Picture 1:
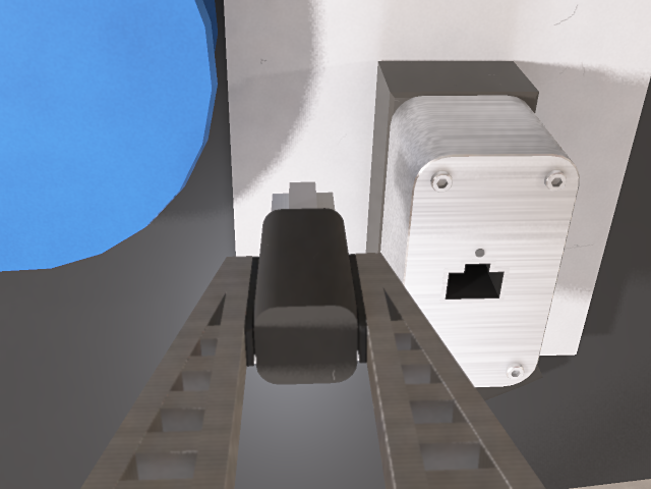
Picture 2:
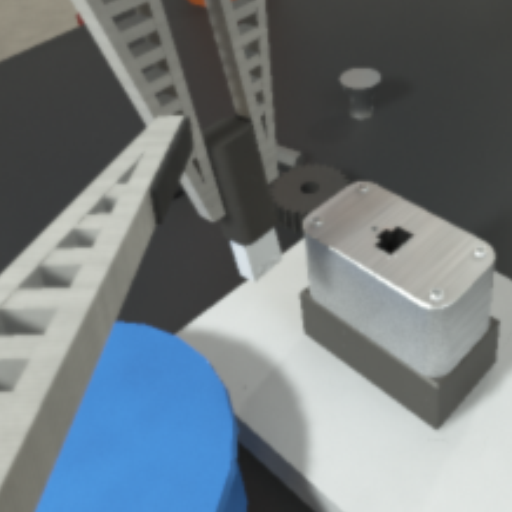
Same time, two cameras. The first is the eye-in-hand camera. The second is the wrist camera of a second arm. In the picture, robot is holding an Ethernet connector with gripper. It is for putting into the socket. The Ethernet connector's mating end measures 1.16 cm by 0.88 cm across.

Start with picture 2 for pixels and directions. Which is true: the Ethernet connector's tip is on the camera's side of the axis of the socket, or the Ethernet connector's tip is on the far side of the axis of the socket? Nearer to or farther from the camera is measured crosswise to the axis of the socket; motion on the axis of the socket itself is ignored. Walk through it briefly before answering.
Picture 2: tip at (262, 267), socket at (394, 240)
Picture 1: tip at (303, 208), socket at (474, 285)
Let g be the gap along the axis, d the offset away from picture 2's camera, and s the offset to the right in picture 2
s ≈ -42.1 mm
In picture 2 it looks -7.6 mm out along the axis: 0.73 g + 0.67 d + 0.08 s = -7.6
In picture 1 it looks -24.8 mm across the axis (right is positive): 0.92 d + 0.38 s = -24.8
Solving: g = 3.0 mm, d = -9.6 mm
=> Camera's side

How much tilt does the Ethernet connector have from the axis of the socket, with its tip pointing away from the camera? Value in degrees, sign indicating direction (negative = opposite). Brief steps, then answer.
Tip at (262, 267)
30 mm back along its center line: (238, 187)
If it were straight, that would be at (250, 190)
The difference has a component of 4.7 px away from the camera
At about 2.2 px/mm, that's 4.7 / 2.2 = 2.1 mm
Its tail end leans asin(2.1 / 30) = 4° that way, so its tip points towards the camera
=> -4

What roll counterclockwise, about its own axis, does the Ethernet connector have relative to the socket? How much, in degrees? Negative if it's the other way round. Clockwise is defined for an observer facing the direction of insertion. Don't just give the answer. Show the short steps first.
Across its tip, its midline runs from (248, 279) to (275, 256)
Matched to the socket, that would run from (247, 279) to (276, 256)
So it's rolled about 2° counterclockwise
=> 2
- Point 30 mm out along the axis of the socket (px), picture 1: (513, 381)
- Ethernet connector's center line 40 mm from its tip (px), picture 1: (305, 312)
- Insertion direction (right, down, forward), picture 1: [-0.07, -0.54, 0.84]
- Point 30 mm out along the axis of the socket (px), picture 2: (393, 166)
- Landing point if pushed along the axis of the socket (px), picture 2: (263, 274)
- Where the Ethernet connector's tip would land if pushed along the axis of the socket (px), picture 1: (302, 200)

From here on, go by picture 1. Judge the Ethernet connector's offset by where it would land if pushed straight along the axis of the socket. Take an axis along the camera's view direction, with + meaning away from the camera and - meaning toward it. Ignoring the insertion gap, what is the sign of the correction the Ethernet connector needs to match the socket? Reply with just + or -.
+

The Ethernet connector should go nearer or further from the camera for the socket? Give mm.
Further, 31.4 mm.
